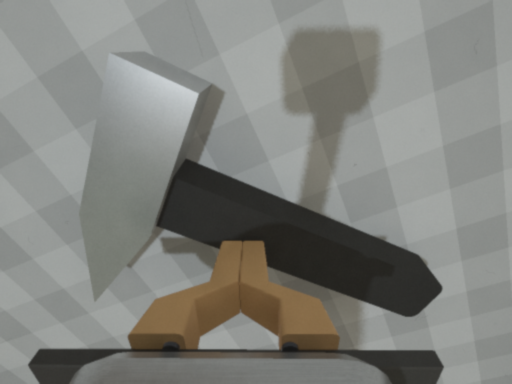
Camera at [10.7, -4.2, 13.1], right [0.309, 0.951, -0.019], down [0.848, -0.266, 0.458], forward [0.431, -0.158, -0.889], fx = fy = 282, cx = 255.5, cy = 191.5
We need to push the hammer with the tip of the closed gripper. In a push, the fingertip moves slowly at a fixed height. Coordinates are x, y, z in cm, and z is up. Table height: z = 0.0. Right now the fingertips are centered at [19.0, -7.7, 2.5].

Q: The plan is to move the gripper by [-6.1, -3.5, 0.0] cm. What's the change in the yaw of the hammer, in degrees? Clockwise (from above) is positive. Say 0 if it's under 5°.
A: 0

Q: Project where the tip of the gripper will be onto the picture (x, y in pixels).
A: [113, 165]

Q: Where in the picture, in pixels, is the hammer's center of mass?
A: [153, 180]
